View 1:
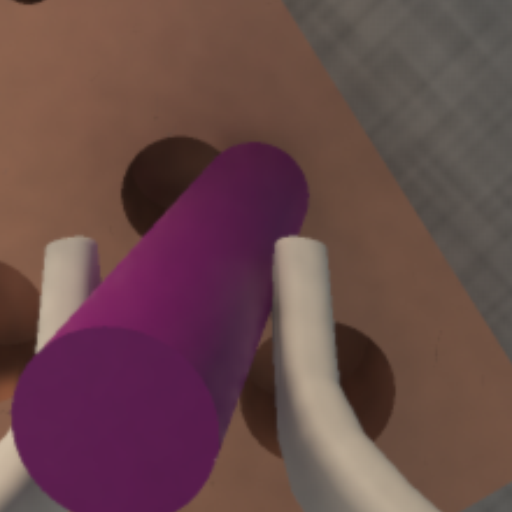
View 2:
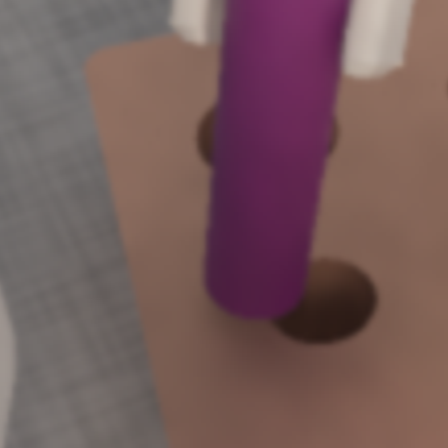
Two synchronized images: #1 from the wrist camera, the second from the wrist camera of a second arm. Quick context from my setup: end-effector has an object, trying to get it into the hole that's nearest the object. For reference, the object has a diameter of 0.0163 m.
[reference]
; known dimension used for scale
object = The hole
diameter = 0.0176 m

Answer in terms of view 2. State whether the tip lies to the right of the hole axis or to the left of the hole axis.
Left
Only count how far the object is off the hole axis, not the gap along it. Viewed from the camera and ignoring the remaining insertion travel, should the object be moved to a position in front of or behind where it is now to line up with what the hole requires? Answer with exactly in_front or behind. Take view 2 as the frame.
in_front
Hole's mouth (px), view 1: (179, 194)
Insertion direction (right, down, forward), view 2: [0.04, 0.63, 0.78]
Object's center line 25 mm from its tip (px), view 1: (230, 235)
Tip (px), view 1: (254, 196)
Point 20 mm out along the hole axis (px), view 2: (313, 211)
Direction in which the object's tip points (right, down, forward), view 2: [-0.13, 0.58, 0.81]
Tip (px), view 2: (254, 277)
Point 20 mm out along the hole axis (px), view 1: (179, 224)
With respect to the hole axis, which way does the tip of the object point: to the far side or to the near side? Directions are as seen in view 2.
Far side
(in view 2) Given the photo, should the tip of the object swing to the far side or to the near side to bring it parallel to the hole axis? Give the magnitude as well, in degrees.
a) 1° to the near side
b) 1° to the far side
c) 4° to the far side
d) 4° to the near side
d
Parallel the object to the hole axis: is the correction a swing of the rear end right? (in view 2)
No
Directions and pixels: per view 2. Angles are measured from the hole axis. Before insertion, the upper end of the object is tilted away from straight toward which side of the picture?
Right
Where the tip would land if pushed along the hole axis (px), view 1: (253, 194)
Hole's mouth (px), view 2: (321, 300)
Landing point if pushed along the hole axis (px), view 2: (255, 284)
